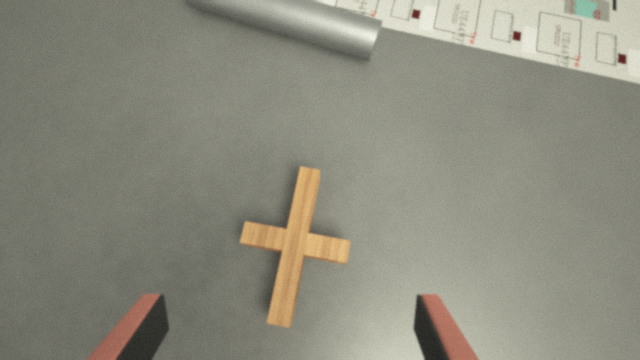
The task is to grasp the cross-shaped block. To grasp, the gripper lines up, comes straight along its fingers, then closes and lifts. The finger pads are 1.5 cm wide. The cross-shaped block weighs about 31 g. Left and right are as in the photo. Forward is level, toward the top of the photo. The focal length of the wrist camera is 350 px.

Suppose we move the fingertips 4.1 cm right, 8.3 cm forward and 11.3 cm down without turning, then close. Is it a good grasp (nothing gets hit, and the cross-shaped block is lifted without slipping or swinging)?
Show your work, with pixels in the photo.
Open fingertips: (298, 183) and (420, 183)
Their height above the table: 1.0 cm
Way in: a finger hits the cross-shaped block at (292, 201).
Answer: No

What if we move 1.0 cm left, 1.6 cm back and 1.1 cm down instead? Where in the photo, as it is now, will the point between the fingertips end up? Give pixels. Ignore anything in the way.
(266, 354)

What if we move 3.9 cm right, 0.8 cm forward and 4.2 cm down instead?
(376, 289)

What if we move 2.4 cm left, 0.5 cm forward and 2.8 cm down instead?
(241, 295)
